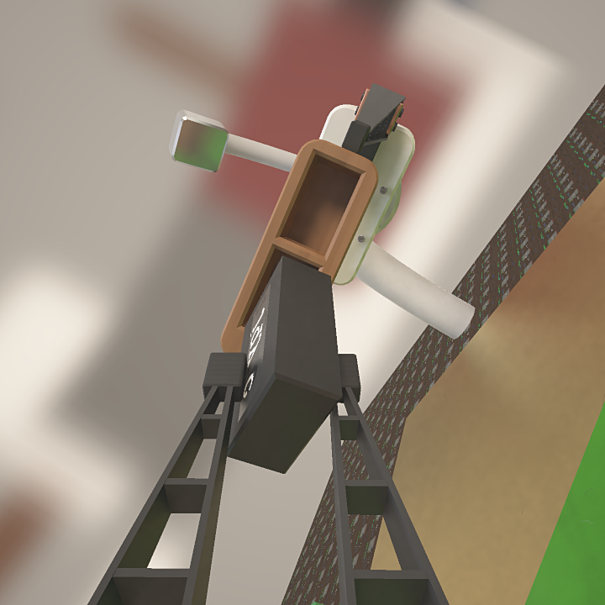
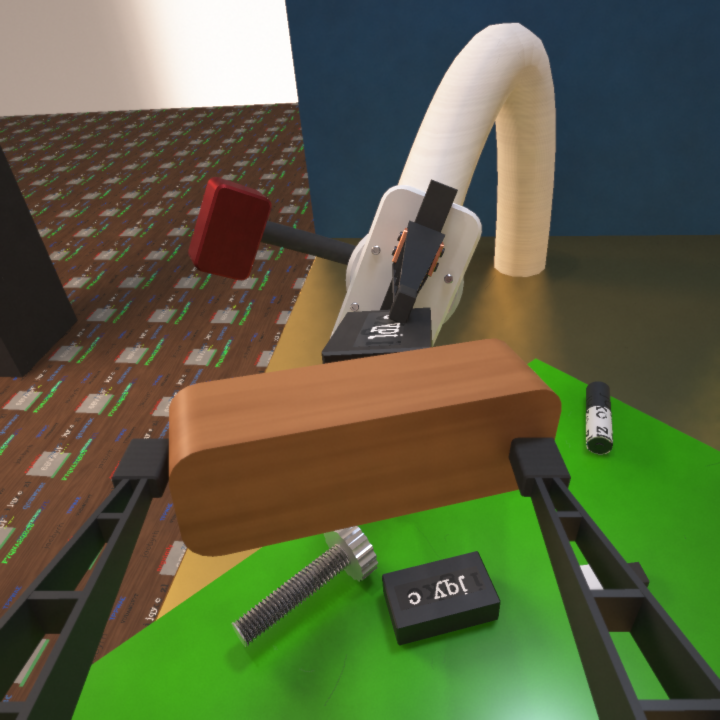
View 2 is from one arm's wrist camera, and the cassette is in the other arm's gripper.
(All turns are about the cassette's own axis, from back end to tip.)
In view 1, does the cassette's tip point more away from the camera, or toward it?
away
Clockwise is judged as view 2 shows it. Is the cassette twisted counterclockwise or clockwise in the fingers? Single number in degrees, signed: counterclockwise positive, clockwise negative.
25.3
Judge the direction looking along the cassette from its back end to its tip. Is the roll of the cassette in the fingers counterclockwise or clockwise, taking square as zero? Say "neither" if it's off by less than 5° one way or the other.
clockwise
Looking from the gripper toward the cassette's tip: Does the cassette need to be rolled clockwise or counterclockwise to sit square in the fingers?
counterclockwise
